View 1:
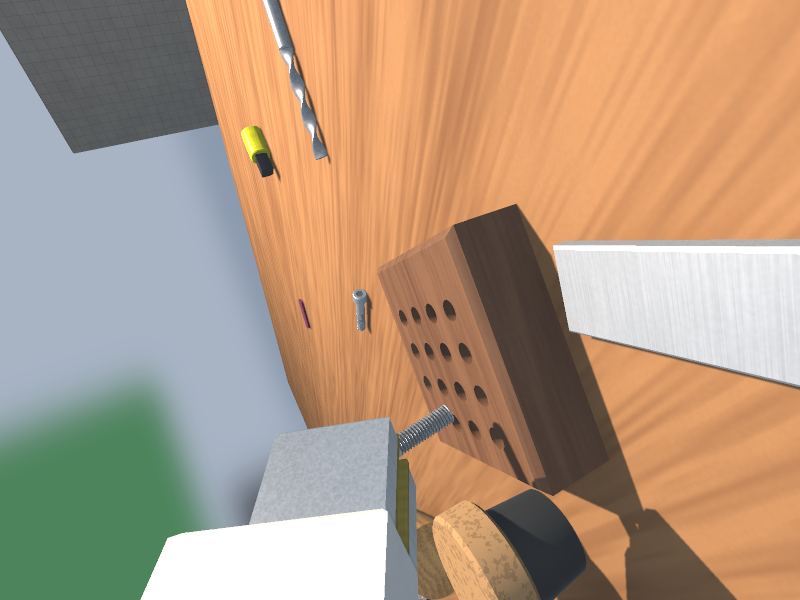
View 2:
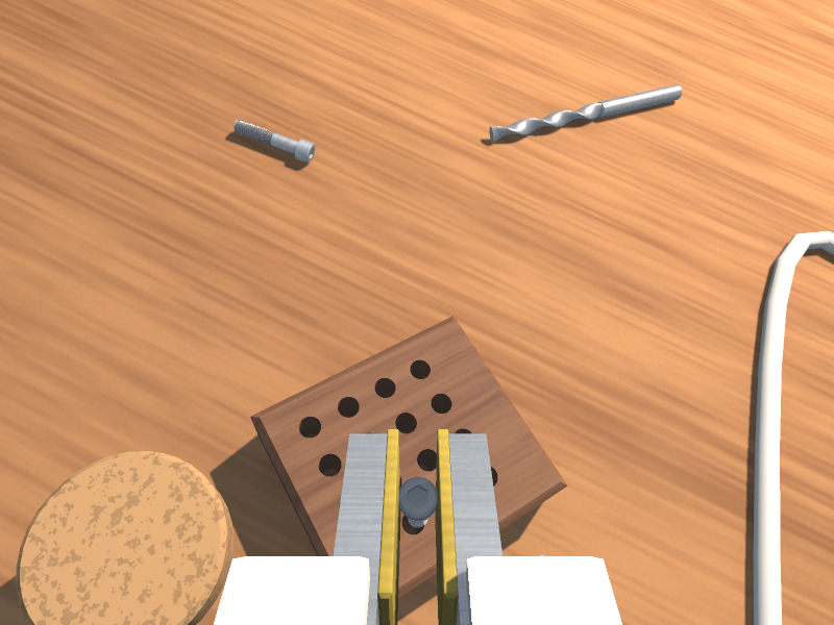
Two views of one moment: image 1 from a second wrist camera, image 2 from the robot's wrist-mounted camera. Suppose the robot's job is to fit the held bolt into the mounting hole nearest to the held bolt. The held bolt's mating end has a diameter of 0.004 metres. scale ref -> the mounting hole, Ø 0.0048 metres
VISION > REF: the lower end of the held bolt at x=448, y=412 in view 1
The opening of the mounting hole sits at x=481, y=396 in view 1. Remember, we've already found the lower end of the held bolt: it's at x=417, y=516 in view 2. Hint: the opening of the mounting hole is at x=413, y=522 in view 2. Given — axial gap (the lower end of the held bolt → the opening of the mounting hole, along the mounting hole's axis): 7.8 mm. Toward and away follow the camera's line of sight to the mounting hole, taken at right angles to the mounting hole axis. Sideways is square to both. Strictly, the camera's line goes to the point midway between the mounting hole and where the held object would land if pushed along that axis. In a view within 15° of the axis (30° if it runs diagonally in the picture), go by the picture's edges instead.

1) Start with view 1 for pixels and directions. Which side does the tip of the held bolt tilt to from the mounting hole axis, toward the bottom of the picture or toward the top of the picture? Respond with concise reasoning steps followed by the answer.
Tip at x=448, y=412
10 mm back along its center line: x=406, y=440
If it were straight, that would be at x=404, y=435
The difference has a component of 5.2 px toward the bottom of the picture
At about 5.47 px/mm, that's 5.2 / 5.47 = 1.0 mm
Its back end leans asin(1.0 / 10) = 6° that way, so its tip points toward the top of the picture
Answer: up
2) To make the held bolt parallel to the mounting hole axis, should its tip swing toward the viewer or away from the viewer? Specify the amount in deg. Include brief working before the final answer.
Tip at x=448, y=412
10 mm back along its center line: x=406, y=440
If it were straight, that would be at x=404, y=435
The difference has a component of 1.1 px away from the viewer
At about 1.25 px/mm, that's 1.1 / 1.25 = 0.9 mm
Its back end leans asin(0.9 / 10) = 5° that way, so its tip points toward the viewer
Answer: 5 degrees away
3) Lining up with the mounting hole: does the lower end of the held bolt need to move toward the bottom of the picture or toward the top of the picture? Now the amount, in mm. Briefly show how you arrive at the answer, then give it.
Tip at x=448, y=412, mounting hole at x=481, y=396
Gap along the axis ≈ 7.8 mm
Pushed straight in, it lands at x=481, y=396
Its miss has a component of 0.3 px toward the bottom of the picture
Scale that way ≈ 5.11 px/mm
Offset = 0.3 / 5.11 = 0.1 mm
Answer: 0.1 mm up
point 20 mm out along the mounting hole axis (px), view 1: x=394, y=440
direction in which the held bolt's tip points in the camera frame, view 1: [0.85, -0.45, 0.29]
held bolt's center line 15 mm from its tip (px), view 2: x=417, y=505
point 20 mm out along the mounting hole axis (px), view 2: x=427, y=506
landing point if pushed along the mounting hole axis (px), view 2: x=413, y=522
